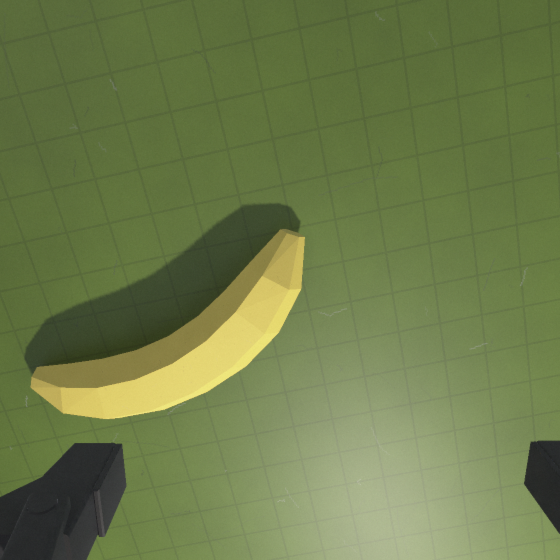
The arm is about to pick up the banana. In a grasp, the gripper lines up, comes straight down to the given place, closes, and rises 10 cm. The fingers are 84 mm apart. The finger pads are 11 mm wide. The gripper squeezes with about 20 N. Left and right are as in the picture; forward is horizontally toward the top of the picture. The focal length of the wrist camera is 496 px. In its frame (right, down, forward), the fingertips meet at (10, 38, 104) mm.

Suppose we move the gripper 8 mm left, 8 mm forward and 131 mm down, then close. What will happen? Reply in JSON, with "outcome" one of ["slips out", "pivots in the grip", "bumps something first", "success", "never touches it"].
{"outcome": "slips out"}

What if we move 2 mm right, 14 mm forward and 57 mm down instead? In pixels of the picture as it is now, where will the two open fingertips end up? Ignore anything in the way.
(180, 311) and (449, 310)

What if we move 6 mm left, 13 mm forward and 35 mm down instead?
(138, 338) and (449, 337)

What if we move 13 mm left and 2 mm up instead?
(57, 472) and (469, 470)

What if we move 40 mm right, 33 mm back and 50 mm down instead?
(301, 454) and (559, 452)
